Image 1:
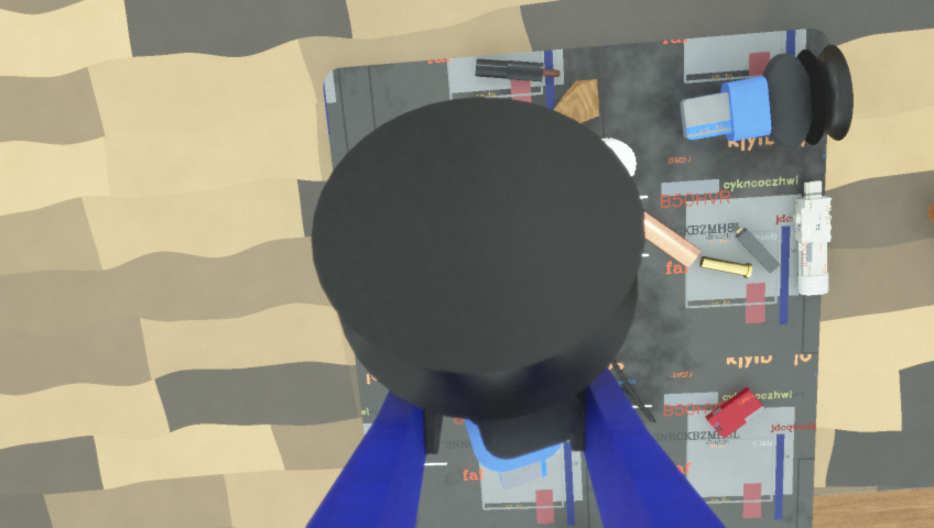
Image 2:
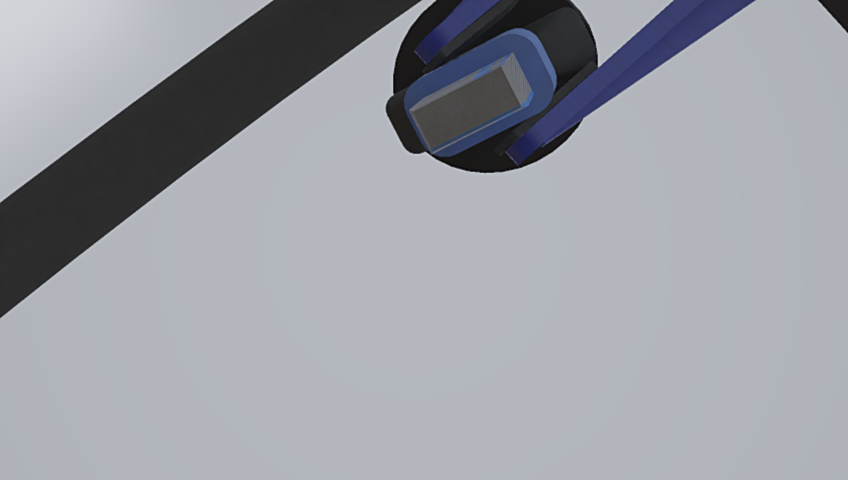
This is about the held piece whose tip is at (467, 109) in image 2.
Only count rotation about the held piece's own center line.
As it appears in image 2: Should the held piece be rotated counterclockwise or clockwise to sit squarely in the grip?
Counterclockwise
